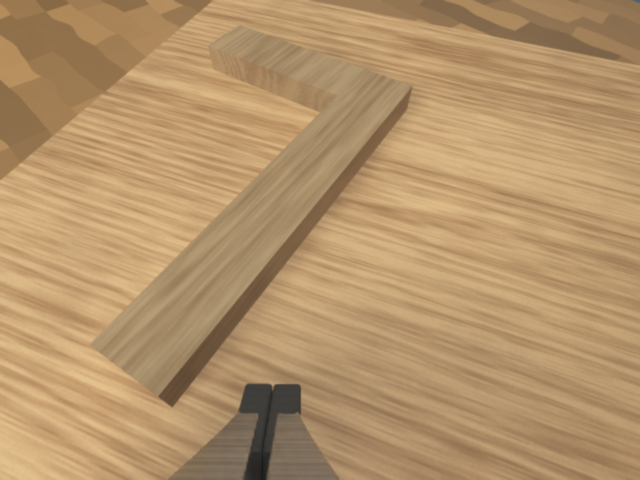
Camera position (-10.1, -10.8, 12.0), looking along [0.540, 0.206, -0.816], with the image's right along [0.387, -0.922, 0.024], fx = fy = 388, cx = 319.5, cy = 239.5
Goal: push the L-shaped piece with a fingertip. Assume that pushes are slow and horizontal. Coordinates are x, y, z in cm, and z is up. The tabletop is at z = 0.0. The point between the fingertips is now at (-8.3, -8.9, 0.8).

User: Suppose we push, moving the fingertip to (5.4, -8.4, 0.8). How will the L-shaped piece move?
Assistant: It slides along with almost no turn.

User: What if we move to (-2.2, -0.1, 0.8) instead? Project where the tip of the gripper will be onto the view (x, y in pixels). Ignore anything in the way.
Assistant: (144, 166)
